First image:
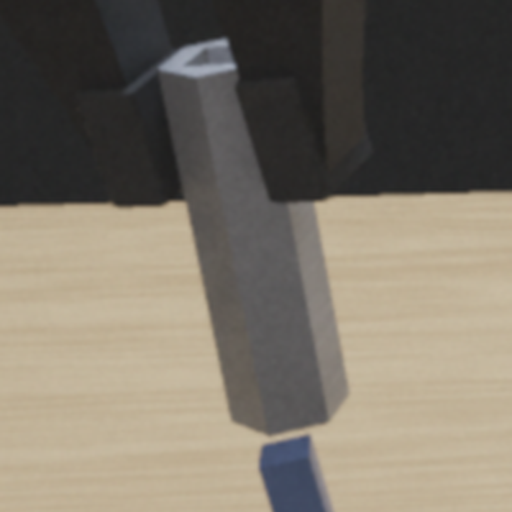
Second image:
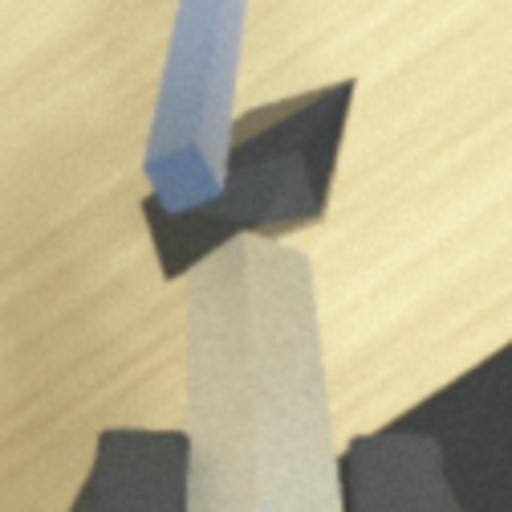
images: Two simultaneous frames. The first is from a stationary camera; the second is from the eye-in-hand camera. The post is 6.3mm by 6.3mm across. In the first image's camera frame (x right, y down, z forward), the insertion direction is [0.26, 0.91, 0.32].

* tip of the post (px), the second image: [182, 179]
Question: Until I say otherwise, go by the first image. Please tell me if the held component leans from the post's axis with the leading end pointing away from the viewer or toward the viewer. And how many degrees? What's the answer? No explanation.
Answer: 1° away
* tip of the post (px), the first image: [284, 450]
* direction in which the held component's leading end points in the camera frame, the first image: [0.17, 0.93, 0.33]
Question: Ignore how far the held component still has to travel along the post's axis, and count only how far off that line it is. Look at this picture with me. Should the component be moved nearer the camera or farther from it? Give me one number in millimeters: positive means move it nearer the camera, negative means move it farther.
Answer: -10.2 mm
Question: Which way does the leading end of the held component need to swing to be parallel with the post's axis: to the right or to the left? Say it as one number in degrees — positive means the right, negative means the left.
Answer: 5
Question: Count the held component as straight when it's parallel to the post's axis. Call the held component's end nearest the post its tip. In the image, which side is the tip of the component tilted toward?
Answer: Left
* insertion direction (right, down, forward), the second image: [0.03, -0.60, 0.80]
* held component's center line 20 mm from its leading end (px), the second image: [260, 406]
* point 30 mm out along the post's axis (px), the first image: [215, 224]
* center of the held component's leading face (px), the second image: [253, 290]
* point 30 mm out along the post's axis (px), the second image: [151, 350]
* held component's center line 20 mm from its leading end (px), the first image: [259, 248]
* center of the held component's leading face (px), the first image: [291, 410]
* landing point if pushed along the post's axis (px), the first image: [312, 481]
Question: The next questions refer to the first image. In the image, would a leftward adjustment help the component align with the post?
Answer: Yes
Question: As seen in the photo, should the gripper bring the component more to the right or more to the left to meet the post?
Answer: It should bring it more to the left.
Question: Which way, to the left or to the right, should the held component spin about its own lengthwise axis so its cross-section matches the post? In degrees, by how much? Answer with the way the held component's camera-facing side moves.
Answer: 18° right
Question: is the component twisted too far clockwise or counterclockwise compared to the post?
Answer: clockwise
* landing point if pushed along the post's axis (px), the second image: [257, 241]
